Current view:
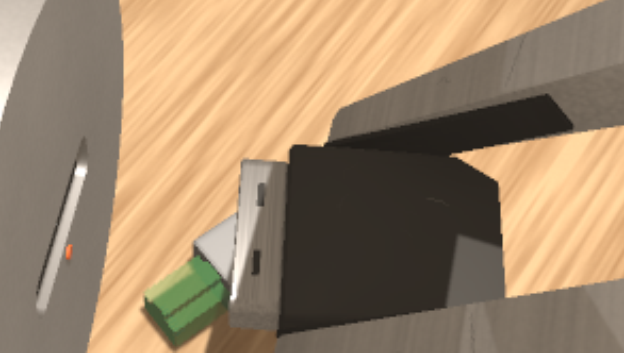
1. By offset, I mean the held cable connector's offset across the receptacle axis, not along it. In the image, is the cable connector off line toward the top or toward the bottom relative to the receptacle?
Toward the top
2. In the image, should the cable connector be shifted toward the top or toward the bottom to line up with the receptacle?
Toward the bottom
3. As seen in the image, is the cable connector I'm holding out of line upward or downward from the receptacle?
upward
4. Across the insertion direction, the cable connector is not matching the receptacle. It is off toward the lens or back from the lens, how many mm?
Back from the lens, 19 mm.
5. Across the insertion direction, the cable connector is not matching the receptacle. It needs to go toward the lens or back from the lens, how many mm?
Toward the lens, 19 mm.
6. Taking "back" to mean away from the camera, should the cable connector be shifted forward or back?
forward
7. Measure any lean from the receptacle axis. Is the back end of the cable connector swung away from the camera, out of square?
Yes
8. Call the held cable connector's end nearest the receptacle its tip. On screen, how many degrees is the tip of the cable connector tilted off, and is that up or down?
5°, down
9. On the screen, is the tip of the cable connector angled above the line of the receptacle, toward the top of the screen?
No
